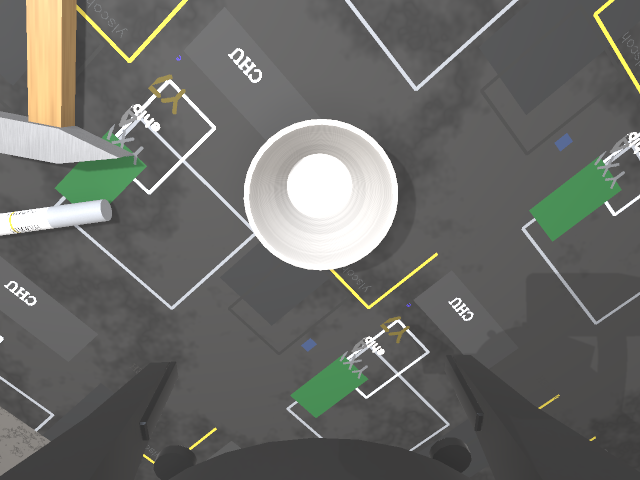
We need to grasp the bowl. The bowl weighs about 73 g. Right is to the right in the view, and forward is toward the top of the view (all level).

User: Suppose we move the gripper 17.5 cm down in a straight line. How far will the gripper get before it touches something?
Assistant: All the way
